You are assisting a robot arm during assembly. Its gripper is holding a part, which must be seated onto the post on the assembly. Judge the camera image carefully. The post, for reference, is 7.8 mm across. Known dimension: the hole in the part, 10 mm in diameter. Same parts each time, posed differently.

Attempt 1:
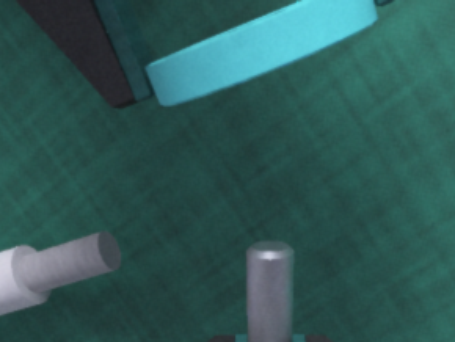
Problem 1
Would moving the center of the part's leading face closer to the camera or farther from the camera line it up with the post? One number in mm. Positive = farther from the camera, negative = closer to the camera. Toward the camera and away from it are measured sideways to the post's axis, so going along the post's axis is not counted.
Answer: 3.7
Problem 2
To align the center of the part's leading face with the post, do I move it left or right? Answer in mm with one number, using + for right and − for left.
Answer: 0.4
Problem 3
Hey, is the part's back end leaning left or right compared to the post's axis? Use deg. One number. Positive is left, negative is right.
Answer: 20
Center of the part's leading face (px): (267, 62)
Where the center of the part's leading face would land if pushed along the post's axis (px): (267, 253)
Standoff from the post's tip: 28.1 mm

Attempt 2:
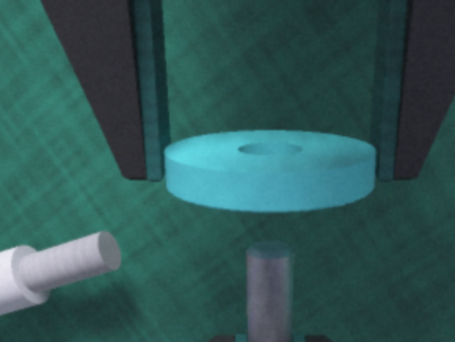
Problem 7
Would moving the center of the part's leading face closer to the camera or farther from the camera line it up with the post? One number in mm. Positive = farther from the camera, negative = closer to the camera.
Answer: 0.0
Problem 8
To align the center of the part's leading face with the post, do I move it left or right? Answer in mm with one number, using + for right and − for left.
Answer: 0.0
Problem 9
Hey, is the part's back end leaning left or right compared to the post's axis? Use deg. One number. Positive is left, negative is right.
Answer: 0
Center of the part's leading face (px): (270, 184)
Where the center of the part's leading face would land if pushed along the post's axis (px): (270, 246)
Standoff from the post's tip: 10.0 mm

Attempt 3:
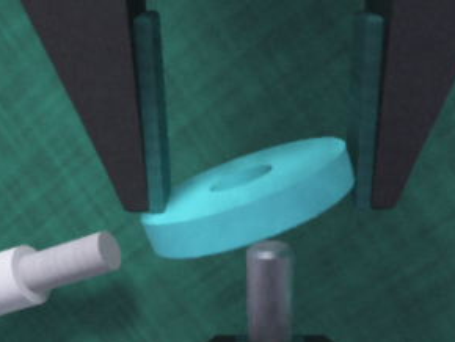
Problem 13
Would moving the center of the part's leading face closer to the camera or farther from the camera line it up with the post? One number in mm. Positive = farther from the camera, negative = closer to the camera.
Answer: 5.0
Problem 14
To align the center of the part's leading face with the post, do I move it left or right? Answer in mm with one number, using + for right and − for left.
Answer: 2.7
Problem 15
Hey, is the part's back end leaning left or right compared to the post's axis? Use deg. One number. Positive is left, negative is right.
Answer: 19
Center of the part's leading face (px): (252, 212)
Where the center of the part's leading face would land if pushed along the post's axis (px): (253, 256)
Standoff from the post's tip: 7.1 mm

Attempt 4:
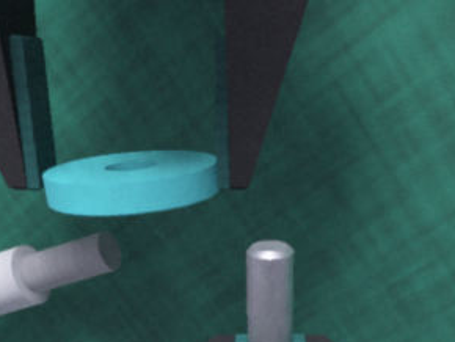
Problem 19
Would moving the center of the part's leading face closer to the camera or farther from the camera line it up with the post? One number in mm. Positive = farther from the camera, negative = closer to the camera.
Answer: -25.6
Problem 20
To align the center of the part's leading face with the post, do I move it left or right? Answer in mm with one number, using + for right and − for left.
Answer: 23.1
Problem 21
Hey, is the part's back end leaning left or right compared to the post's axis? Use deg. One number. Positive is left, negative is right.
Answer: 3
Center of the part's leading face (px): (135, 195)
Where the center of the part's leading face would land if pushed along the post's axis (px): (136, 207)
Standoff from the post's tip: 2.5 mm

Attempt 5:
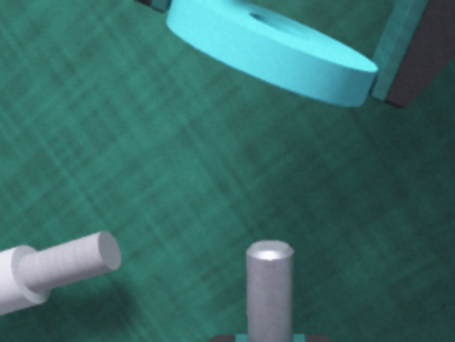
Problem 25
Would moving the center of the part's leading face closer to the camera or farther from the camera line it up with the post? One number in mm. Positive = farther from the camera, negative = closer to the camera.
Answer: -7.2
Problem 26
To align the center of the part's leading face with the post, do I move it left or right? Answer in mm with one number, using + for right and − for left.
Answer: 0.5
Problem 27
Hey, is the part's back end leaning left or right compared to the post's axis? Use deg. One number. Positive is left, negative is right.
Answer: -21
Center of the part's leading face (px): (266, 62)
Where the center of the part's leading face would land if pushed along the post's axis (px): (267, 232)
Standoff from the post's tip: 27.1 mm

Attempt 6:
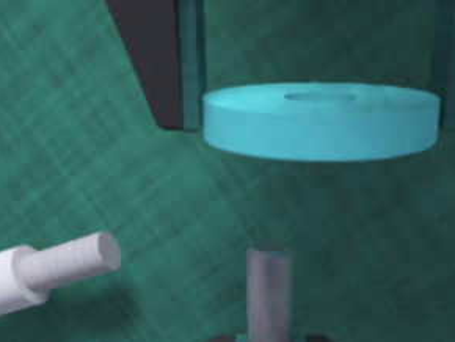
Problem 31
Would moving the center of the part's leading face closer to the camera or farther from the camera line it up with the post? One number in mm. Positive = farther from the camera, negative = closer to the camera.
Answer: 8.4
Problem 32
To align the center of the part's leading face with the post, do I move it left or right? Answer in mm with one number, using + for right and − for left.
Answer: -7.2
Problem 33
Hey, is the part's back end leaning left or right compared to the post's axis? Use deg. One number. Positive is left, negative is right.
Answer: 0
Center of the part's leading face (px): (319, 137)
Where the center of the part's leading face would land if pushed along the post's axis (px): (315, 264)
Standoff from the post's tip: 18.7 mm
